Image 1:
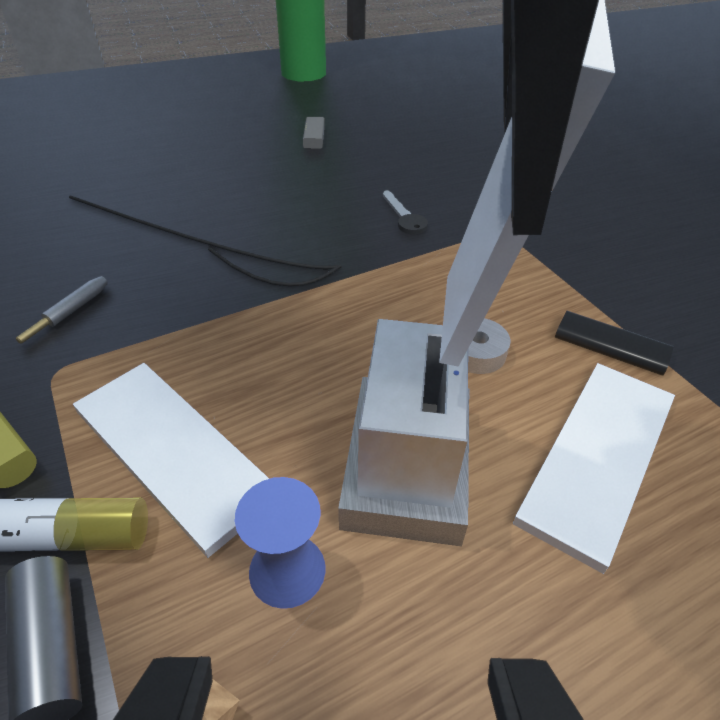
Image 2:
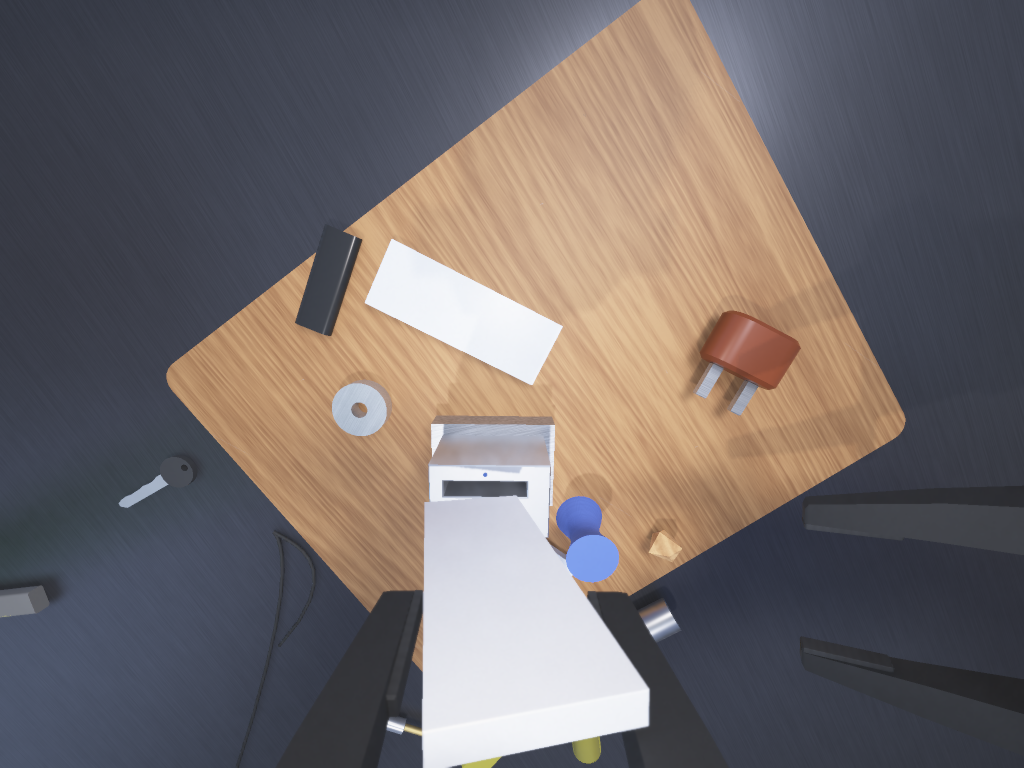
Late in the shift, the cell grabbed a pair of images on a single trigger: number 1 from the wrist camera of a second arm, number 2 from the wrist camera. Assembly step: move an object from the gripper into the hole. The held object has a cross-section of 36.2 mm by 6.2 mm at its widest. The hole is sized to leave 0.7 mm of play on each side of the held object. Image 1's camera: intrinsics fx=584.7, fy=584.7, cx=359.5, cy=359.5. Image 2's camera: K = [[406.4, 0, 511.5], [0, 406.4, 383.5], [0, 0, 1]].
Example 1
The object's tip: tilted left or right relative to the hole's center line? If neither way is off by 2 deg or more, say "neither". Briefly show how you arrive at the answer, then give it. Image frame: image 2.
Tip at (471, 506)
50 mm back along its center line: (491, 569)
If it were straight, that would be at (455, 596)
The difference has a component of 31.8 px right
At about 3.65 px/mm, that's 31.8 / 3.65 = 8.7 mm
Its rear end leans asin(8.7 / 50) = 10° that way, so its tip points left
Final answer: Left

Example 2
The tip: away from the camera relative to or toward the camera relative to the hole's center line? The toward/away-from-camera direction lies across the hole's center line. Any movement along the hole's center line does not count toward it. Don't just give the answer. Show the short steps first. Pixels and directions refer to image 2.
Image 2: tip at (471, 506), hole at (485, 489)
Image 1: tip at (452, 319), hole at (436, 371)
Let g be the gap along the axis, d the offset away from image 2's camera, and s the offset to the right in image 2
s ≈ -4.6 mm
In image 2 it looks 7.0 mm out along the axis: 0.44 g + 0.9 d + 0.03 s = 7.0
In image 1 it looks 17.7 mm out along the axis: 0.69 g + 0.06 d - 0.72 s = 17.7
Solving: g = 21.1 mm, d = -2.4 mm
Final answer: Toward

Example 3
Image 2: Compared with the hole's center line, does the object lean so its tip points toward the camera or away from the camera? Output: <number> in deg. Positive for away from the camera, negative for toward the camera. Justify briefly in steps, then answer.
Tip at (471, 506)
50 mm back along its center line: (491, 569)
If it were straight, that would be at (455, 596)
The difference has a component of 28.1 px toward the camera
At about 3.23 px/mm, that's 28.1 / 3.23 = 8.7 mm
Its rear end leans asin(8.7 / 50) = 10° that way, so its tip points away from the camera
Final answer: 10

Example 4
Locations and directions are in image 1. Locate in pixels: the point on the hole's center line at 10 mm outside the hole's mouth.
(439, 351)

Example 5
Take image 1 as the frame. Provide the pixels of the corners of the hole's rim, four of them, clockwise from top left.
(428, 334), (448, 336), (444, 412), (422, 410)

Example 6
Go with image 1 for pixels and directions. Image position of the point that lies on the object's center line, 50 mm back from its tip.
(503, 209)

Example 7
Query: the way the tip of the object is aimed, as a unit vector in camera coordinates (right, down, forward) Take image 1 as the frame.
[-0.13, 0.52, 0.84]

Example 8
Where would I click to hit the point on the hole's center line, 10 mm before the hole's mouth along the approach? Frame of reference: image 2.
(484, 500)

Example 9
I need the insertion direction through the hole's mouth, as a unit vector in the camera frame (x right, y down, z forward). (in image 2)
[-0.01, -0.20, 0.98]

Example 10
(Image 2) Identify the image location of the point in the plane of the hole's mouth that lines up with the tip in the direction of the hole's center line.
(475, 483)

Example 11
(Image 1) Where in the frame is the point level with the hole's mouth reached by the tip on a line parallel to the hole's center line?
(445, 363)

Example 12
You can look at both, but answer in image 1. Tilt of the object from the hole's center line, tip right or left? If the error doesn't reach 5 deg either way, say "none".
Left

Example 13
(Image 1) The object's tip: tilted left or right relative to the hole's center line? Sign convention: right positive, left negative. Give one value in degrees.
-9
